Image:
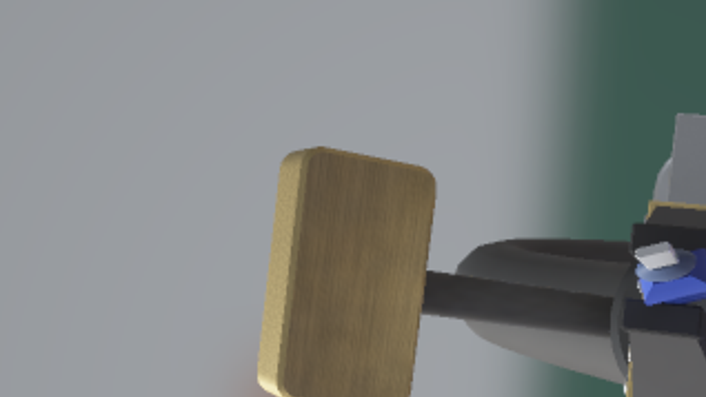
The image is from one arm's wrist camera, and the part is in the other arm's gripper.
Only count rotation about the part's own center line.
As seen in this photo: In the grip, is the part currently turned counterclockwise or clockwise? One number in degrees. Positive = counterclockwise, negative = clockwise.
19
